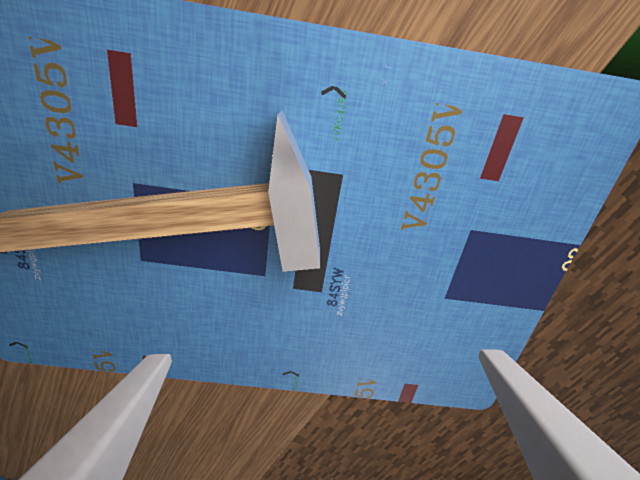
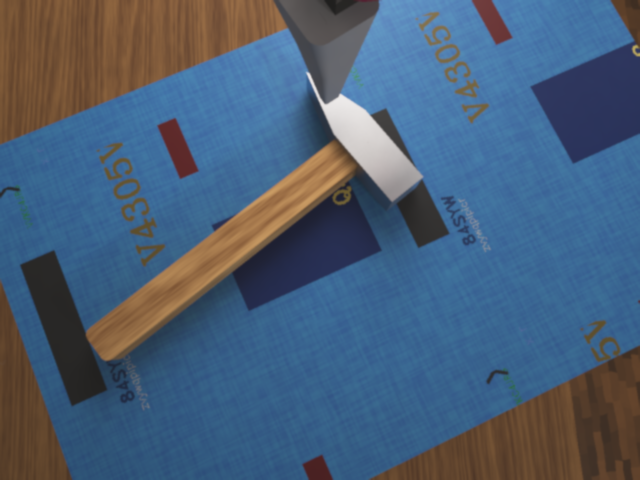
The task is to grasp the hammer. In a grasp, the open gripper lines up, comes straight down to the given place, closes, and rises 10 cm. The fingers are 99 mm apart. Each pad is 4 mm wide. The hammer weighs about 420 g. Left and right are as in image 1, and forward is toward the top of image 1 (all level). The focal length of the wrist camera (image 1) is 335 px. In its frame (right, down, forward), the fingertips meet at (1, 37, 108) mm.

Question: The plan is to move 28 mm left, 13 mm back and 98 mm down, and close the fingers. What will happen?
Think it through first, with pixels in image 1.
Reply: Open fingertips: (194, 250) and (358, 247)
Their height above the table: 38 mm
Way in: clear.
Between the pads: nothing. They close 13 mm short of it.
Answer: The fingers miss it, and close on air.

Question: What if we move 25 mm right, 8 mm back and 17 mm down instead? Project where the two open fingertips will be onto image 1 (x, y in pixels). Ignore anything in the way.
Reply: (260, 340) and (522, 336)
